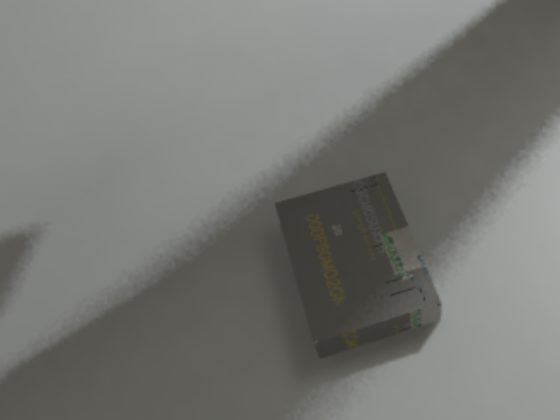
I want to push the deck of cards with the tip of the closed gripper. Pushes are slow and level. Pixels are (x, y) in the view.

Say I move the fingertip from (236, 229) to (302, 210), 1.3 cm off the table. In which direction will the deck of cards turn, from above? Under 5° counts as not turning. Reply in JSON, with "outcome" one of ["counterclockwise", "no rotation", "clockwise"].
{"outcome": "clockwise"}
